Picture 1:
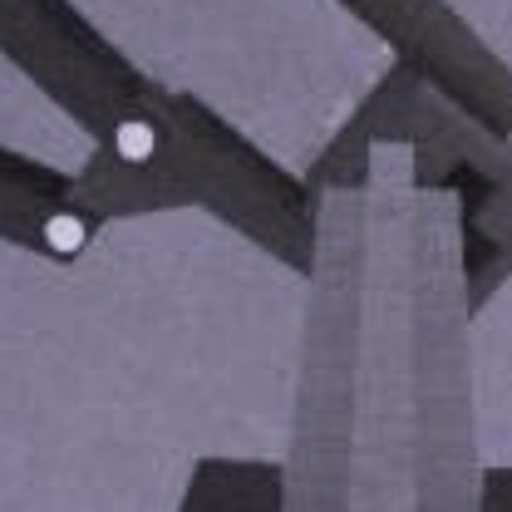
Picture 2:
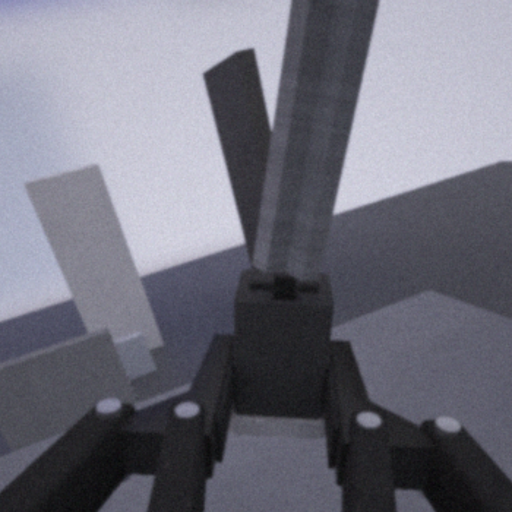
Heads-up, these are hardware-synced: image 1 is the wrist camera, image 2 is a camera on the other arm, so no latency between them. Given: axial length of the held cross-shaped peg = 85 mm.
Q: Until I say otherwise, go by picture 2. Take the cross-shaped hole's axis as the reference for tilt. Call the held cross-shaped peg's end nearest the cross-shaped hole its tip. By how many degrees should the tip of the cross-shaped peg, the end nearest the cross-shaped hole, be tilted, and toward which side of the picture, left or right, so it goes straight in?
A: 7.0° to the right
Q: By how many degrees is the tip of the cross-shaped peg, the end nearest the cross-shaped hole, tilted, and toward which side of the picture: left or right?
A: 7.0° to the left
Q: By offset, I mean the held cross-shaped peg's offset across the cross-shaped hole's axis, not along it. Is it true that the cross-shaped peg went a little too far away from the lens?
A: No
